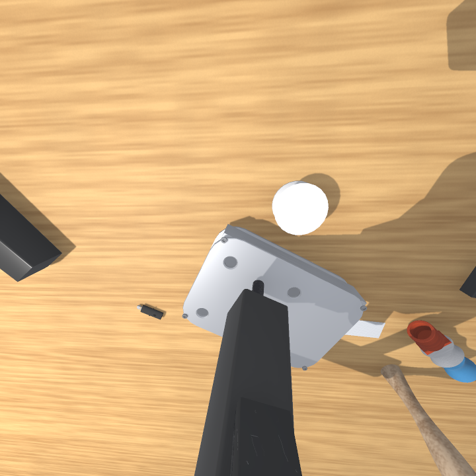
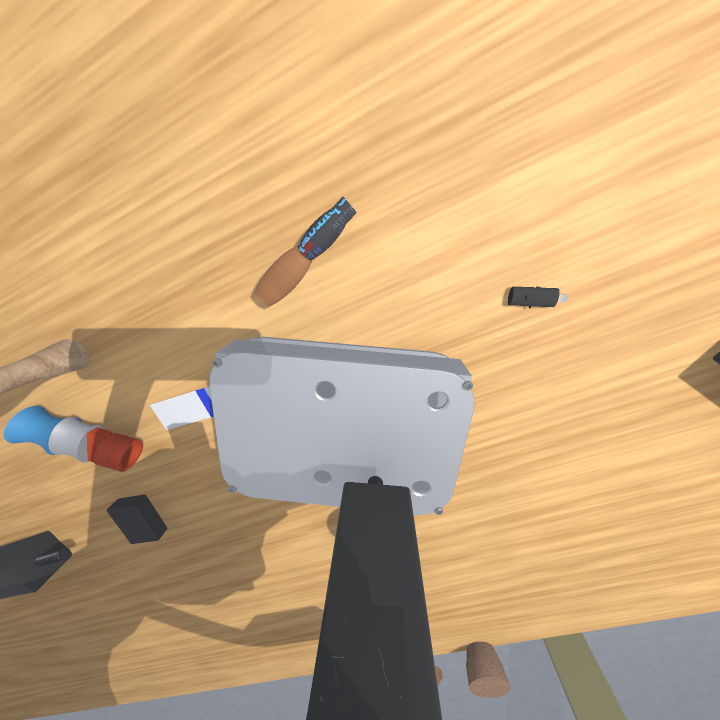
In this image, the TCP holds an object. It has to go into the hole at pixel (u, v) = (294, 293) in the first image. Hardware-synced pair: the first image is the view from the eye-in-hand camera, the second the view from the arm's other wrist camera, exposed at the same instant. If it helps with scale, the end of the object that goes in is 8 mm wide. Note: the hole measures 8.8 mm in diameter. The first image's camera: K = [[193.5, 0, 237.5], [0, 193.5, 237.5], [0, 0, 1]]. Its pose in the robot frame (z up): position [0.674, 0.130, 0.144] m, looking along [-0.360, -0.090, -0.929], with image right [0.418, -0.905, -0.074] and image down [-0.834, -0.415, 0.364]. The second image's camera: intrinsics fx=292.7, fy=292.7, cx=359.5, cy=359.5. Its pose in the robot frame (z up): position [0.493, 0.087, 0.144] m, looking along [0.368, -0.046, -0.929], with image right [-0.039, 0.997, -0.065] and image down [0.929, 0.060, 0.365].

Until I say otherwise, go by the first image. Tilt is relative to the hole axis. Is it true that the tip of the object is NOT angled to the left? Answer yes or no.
yes

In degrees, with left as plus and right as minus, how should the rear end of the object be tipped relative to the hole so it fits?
-7°

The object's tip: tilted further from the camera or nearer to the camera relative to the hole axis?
nearer

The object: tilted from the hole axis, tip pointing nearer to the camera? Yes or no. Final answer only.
yes

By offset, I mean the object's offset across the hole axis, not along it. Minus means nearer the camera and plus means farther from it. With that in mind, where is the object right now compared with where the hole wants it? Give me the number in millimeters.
-14 mm
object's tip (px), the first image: (258, 283)
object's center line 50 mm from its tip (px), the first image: (252, 357)
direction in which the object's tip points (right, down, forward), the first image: [0.15, -0.52, 0.84]
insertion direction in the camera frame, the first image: [0.07, -0.36, 0.93]
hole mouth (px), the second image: (322, 478)
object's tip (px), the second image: (375, 482)
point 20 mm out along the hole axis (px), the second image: (314, 510)
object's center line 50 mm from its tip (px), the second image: (374, 569)
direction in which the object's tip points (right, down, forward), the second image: [0.06, -0.18, 0.98]
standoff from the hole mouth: 3 mm
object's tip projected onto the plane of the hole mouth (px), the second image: (375, 478)
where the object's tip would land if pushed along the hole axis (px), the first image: (258, 281)
